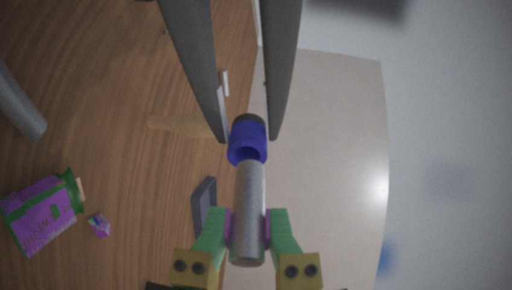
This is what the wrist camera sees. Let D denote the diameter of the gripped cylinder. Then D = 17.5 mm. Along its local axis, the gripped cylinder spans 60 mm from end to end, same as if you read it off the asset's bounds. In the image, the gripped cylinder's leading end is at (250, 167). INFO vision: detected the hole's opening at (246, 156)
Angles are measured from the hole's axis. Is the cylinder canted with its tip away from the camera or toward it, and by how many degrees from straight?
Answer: Tip toward the camera, 3°

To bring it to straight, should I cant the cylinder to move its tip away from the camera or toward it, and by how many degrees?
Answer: Tip away from the camera, 3°

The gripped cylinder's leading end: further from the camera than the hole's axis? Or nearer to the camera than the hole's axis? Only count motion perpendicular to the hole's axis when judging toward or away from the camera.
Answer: Nearer

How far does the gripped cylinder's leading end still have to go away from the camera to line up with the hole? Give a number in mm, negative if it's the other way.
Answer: 2.6

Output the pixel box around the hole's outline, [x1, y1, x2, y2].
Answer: [233, 146, 260, 165]

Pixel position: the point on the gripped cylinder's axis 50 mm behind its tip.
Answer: (247, 244)

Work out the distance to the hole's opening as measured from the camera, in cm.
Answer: 14.2 cm

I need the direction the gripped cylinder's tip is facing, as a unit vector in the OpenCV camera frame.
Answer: [0.02, -0.69, 0.72]

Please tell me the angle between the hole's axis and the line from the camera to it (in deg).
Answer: 44 deg

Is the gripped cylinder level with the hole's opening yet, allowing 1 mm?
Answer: No

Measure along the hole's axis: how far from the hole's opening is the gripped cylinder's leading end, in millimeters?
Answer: 12.3 mm

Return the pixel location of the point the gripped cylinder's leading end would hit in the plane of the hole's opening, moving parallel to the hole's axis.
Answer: (251, 153)

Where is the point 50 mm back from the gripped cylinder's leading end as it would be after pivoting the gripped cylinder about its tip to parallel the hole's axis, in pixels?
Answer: (246, 242)

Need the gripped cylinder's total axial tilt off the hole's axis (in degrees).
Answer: 3 deg
